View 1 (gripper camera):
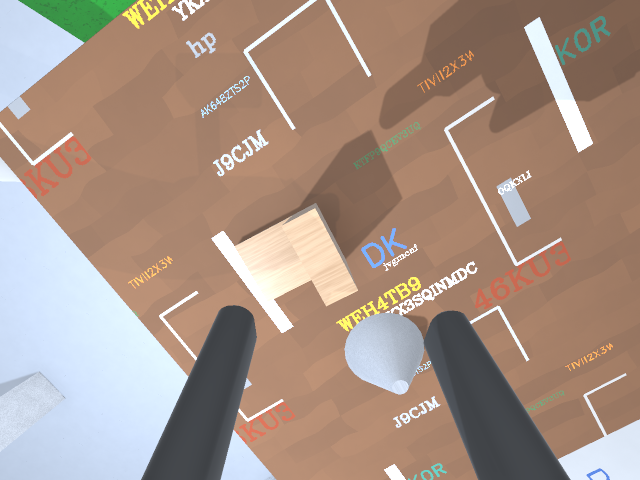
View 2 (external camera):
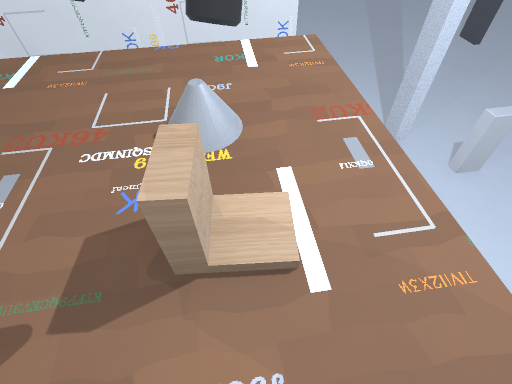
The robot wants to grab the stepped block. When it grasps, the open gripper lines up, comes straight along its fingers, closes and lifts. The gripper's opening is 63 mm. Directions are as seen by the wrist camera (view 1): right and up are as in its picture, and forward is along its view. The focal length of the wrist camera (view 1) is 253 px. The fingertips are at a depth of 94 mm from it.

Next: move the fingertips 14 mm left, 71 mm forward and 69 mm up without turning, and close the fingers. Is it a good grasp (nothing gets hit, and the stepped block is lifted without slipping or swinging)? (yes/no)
no
